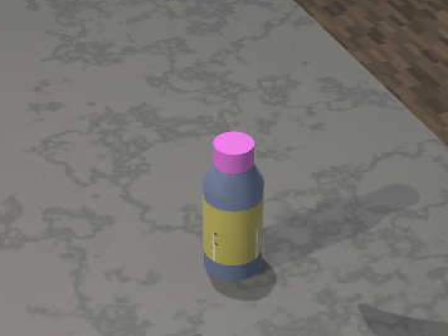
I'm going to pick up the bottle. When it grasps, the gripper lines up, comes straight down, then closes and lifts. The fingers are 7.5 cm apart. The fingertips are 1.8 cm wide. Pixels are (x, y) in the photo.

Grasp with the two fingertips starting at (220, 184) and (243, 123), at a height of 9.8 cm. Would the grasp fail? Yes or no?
No
